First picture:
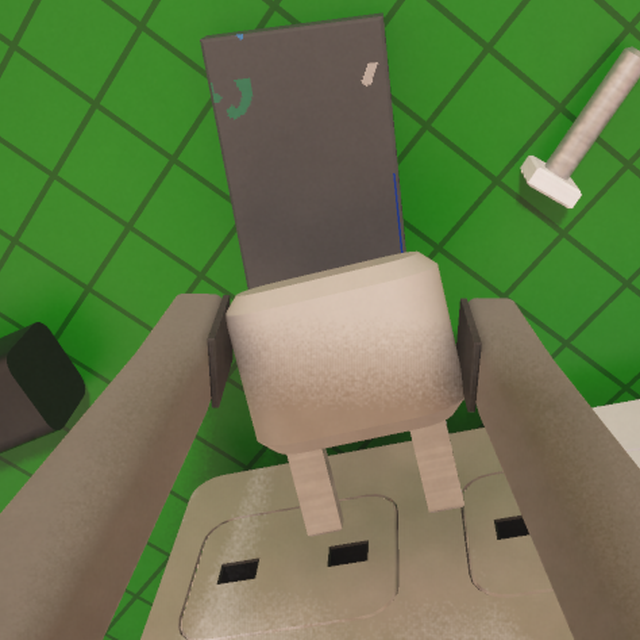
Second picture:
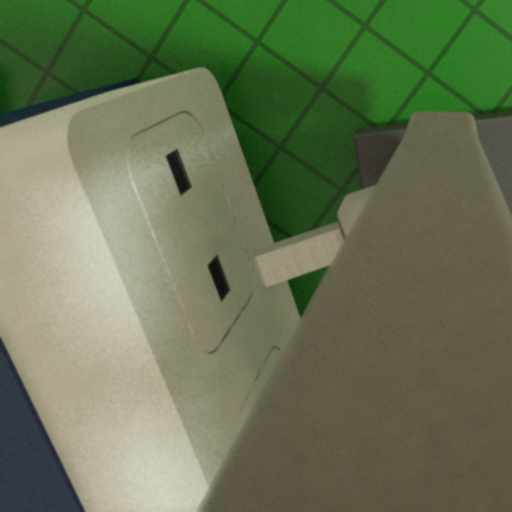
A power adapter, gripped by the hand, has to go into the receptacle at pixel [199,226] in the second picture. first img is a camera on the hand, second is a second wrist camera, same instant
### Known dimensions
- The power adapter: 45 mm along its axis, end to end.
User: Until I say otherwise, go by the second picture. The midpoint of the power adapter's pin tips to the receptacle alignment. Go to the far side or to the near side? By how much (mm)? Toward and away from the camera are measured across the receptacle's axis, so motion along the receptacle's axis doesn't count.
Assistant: Near side, 3.5 mm
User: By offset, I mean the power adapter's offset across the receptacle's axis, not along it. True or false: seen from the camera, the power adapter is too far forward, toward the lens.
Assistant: False
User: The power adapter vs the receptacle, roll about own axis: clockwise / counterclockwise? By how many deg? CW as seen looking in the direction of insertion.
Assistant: Counterclockwise, 3°
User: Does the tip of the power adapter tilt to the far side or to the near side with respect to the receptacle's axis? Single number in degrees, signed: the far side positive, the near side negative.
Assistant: -15
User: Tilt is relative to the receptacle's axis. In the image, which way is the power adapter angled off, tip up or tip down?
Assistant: Tip down
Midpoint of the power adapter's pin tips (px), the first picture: [386, 518]
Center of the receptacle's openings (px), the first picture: [292, 562]
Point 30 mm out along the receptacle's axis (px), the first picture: [245, 434]
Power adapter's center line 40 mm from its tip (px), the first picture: [333, 302]
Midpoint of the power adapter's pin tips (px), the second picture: [277, 319]
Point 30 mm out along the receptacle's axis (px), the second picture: [351, 189]
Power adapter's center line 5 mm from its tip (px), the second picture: [302, 310]
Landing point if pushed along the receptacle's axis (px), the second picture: [230, 330]
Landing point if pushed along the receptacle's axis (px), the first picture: [398, 558]
